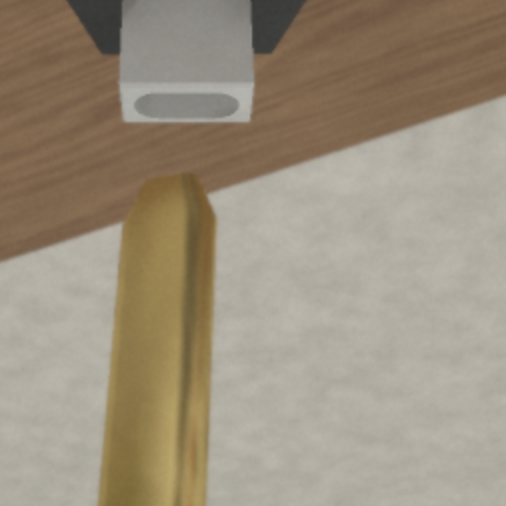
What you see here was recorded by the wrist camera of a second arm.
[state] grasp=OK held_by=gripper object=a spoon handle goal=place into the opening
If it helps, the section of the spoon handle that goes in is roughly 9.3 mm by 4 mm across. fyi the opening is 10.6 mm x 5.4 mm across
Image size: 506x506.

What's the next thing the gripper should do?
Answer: Swing the spoon handle's tail end 3 degrees right, pivoting on its leading end. Turn it 32 degrees clockwise, as seen from its tail end. Shift the spoon handle 1 mm right and 6 mm to the far side. Then guide it straight in.
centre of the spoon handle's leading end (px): [171, 181]
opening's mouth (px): [186, 105]
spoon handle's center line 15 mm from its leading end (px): [160, 350]
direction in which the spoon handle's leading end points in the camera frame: [0.06, -0.86, 0.51]
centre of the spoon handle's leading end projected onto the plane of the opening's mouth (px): [172, 77]
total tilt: 3 degrees
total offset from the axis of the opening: 6 mm
